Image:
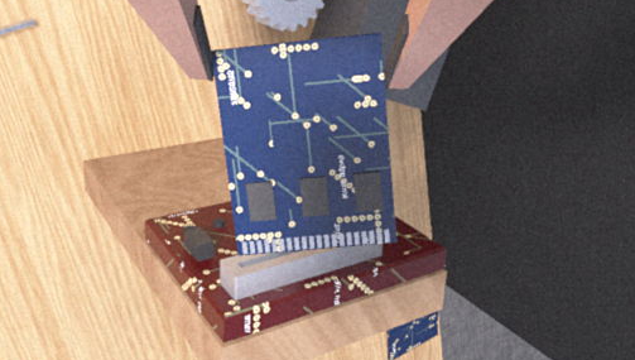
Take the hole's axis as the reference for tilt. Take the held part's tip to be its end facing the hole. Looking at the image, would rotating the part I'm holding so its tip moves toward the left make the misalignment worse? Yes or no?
No
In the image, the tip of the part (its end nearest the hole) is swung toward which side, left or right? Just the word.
right
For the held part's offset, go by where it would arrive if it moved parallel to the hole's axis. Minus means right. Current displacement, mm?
-3.2 mm
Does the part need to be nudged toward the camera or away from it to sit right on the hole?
Away from it
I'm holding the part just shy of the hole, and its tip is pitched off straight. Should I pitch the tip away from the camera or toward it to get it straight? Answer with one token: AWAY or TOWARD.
AWAY
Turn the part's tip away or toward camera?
away
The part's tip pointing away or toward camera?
toward
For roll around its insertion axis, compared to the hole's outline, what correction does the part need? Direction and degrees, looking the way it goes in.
Counterclockwise 32.7°
